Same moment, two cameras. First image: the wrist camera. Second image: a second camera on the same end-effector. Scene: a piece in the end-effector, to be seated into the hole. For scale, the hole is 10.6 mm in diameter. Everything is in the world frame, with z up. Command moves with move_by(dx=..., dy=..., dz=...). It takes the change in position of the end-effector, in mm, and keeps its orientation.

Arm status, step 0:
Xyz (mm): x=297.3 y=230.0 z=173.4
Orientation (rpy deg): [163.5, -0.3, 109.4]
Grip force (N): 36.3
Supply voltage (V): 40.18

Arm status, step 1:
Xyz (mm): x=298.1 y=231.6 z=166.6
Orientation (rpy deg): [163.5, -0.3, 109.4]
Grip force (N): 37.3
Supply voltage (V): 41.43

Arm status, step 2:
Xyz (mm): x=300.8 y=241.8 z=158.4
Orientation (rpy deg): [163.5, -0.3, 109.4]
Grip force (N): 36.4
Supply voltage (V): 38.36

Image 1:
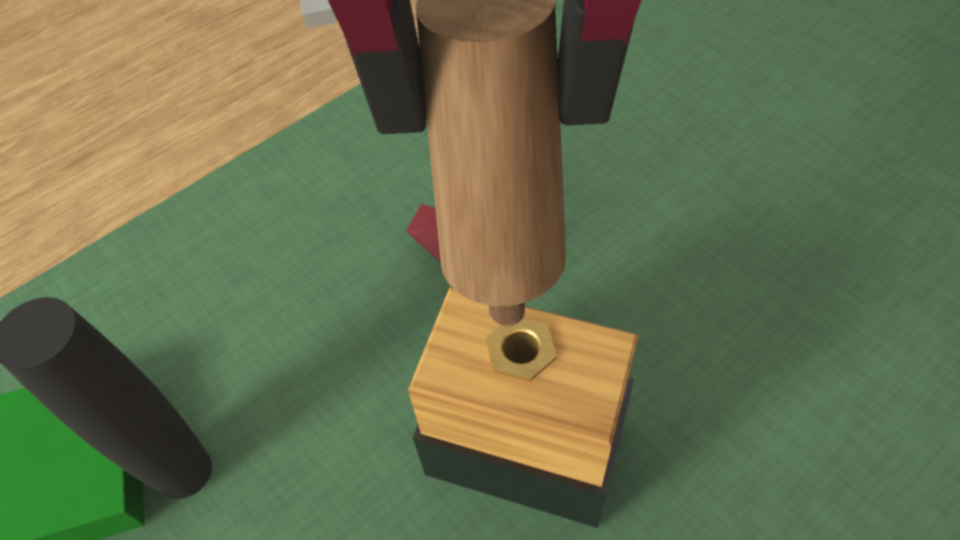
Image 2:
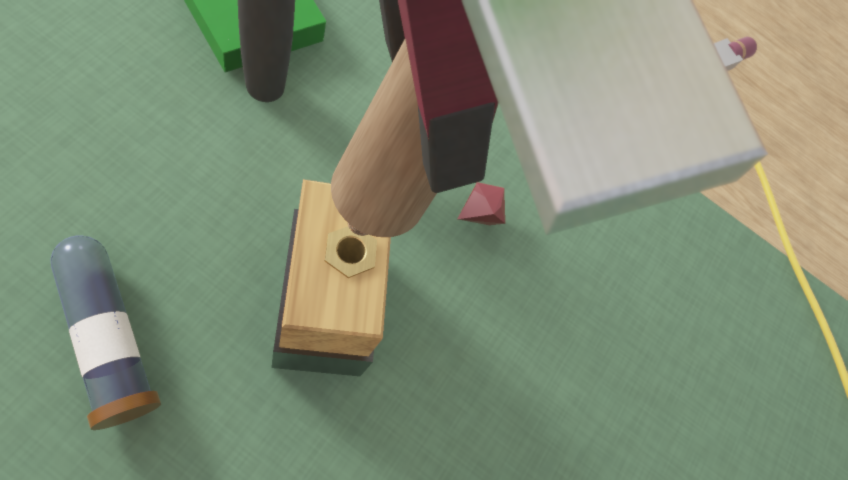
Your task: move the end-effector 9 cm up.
move_by(dx=0.0, dy=0.0, dz=90.0)
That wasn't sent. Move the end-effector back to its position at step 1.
move_by(dx=-2.7, dy=-10.2, dz=8.2)
